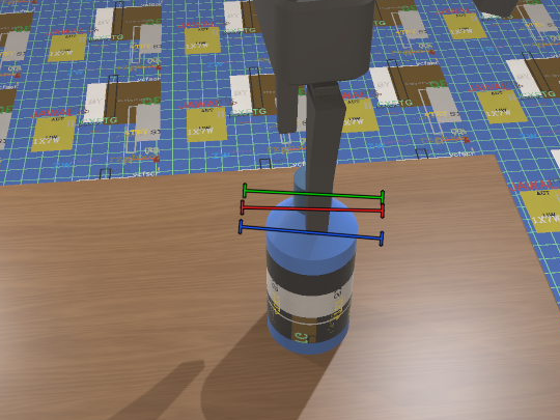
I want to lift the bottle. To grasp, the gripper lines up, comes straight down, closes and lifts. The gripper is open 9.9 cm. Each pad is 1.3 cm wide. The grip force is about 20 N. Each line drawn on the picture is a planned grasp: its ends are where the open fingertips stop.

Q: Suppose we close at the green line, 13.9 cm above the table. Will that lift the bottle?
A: Yes
